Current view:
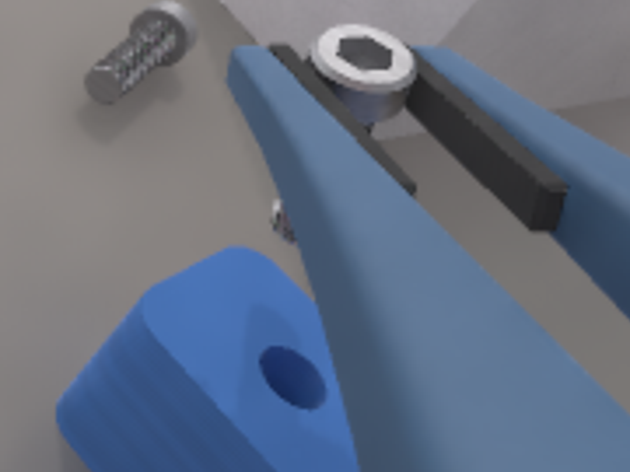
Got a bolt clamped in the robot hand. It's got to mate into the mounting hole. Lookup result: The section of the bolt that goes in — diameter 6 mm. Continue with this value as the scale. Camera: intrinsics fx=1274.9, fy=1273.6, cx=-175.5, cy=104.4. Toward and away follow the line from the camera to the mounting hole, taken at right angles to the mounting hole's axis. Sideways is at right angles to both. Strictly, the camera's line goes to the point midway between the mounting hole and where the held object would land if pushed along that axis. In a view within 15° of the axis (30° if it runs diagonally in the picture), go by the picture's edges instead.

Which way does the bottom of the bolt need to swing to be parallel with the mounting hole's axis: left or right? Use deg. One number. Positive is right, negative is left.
-14
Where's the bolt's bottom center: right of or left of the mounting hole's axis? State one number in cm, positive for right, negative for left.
-0.93
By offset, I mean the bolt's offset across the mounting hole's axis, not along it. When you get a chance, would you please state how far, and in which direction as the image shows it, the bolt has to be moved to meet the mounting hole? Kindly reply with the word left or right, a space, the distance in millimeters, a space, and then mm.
right 9.3 mm
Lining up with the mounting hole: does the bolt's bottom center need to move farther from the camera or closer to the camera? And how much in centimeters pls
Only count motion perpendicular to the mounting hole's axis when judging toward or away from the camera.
0.92 cm closer
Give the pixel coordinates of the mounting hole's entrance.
[293, 377]
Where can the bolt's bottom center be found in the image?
[299, 227]
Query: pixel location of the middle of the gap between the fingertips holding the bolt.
[333, 62]
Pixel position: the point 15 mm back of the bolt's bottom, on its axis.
[339, 120]
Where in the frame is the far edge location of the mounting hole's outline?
[308, 360]
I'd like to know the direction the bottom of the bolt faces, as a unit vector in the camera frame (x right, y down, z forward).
[0.00, 0.74, 0.68]
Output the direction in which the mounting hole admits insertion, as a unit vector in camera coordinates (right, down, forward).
[-0.32, 0.69, 0.64]
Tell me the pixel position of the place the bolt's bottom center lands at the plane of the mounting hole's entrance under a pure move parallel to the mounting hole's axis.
[257, 273]
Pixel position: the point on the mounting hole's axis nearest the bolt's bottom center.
[339, 331]
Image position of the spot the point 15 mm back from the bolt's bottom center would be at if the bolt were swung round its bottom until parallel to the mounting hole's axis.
[388, 127]
